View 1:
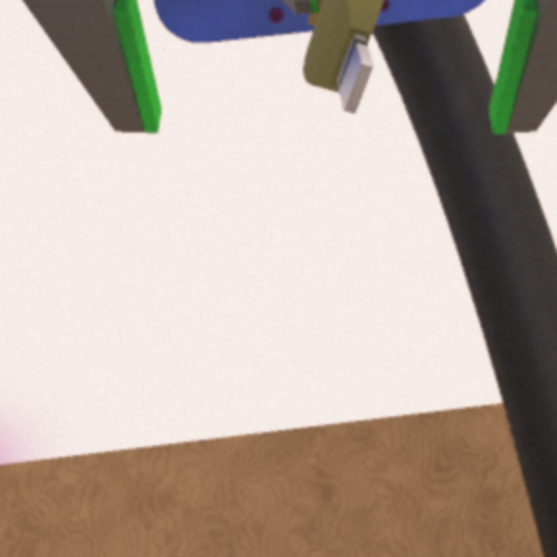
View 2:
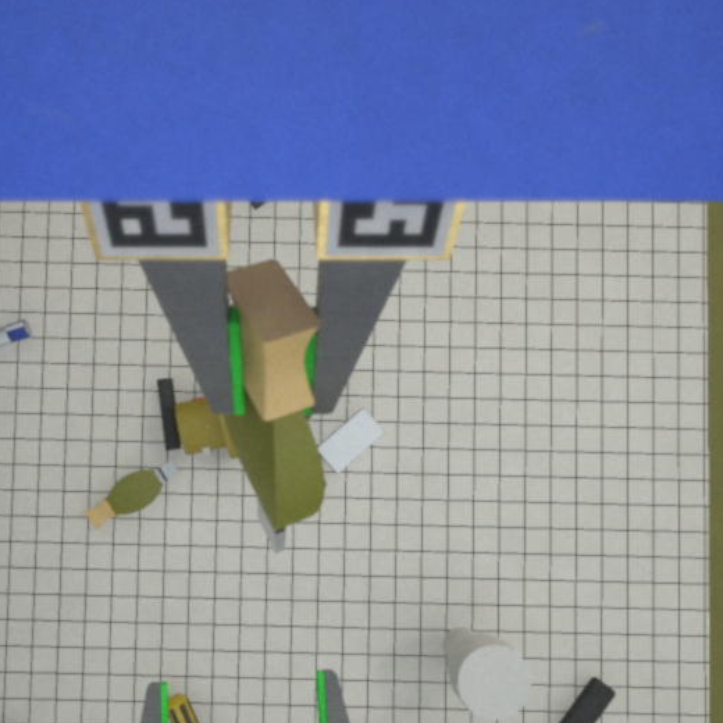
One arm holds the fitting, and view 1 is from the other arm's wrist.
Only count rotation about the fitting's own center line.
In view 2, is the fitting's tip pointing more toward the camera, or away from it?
Away

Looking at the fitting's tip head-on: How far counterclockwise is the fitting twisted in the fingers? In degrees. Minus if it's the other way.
-24

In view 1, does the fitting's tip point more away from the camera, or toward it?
Toward

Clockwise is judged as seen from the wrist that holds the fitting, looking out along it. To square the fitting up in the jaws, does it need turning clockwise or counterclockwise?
Clockwise
